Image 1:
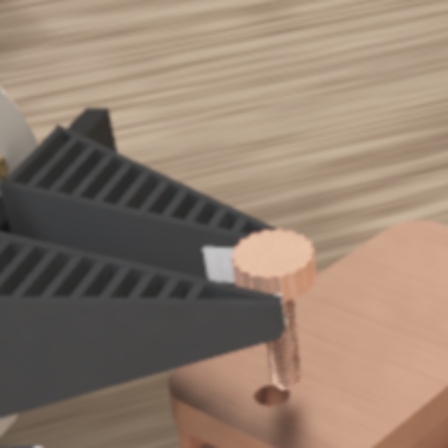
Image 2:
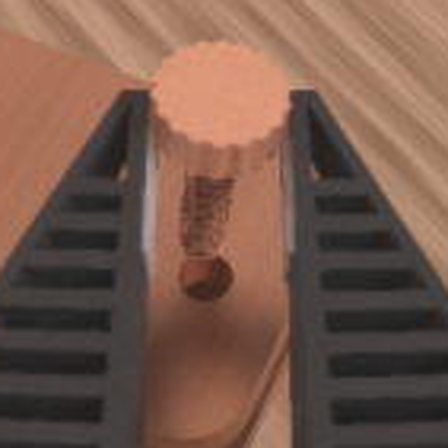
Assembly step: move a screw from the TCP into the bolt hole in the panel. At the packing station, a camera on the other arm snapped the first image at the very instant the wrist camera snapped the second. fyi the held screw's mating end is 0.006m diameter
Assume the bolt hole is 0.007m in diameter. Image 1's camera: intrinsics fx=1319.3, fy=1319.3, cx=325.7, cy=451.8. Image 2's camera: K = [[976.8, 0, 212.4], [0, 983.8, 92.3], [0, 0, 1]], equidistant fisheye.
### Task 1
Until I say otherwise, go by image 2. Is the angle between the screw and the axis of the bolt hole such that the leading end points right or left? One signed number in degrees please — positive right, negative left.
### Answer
-4.9
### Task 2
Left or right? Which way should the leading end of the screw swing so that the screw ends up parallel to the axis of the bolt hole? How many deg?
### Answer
Right, 4.9°
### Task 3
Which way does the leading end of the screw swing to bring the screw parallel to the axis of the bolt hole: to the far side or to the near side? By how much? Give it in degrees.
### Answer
Far side, 1.4°
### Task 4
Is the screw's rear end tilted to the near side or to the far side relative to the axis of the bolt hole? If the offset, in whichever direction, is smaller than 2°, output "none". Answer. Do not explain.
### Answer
none
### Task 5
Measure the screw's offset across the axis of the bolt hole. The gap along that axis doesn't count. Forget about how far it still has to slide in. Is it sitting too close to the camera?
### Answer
No
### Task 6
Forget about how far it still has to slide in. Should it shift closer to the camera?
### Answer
Yes
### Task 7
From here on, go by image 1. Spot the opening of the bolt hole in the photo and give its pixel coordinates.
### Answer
(272, 395)
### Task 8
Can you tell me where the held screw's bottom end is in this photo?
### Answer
(286, 379)
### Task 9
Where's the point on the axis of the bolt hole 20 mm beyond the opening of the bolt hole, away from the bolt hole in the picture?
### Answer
(262, 306)
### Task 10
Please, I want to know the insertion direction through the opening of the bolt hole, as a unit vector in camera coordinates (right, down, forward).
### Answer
[0.06, 0.78, 0.62]
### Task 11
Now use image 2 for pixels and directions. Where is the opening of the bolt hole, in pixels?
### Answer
(205, 276)
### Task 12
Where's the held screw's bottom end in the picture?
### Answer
(200, 242)
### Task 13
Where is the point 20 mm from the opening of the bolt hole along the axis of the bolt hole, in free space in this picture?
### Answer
(204, 188)
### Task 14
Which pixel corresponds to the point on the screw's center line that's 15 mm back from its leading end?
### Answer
(210, 171)
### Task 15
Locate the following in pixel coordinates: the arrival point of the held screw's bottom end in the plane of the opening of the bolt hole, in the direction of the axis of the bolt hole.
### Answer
(200, 256)
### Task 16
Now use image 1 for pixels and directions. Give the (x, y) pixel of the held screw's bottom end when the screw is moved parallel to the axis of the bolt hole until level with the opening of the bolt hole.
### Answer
(287, 394)
